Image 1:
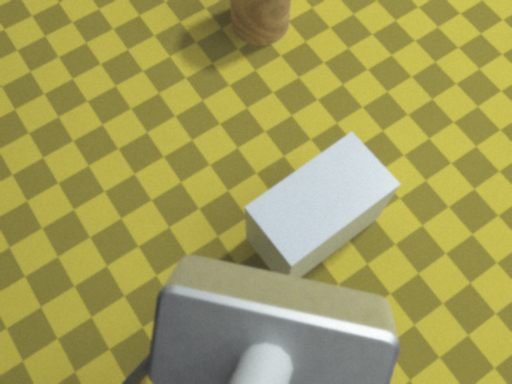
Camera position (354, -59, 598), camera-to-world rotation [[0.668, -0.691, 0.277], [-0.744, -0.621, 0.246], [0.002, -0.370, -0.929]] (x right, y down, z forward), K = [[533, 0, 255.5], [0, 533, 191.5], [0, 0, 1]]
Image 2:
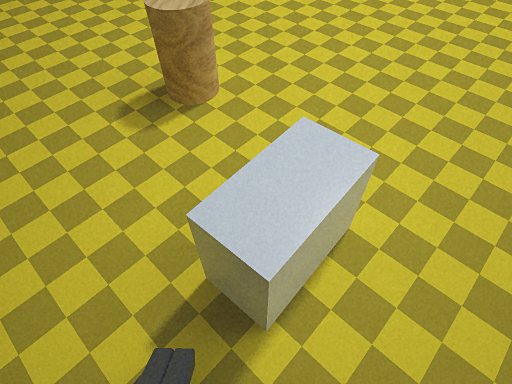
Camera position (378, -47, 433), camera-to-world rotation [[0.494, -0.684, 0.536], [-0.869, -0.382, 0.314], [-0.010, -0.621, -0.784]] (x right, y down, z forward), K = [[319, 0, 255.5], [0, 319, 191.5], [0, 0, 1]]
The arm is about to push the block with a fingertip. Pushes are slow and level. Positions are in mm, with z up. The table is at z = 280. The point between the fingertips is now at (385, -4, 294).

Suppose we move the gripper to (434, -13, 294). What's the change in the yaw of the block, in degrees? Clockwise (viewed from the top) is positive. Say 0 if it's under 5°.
0
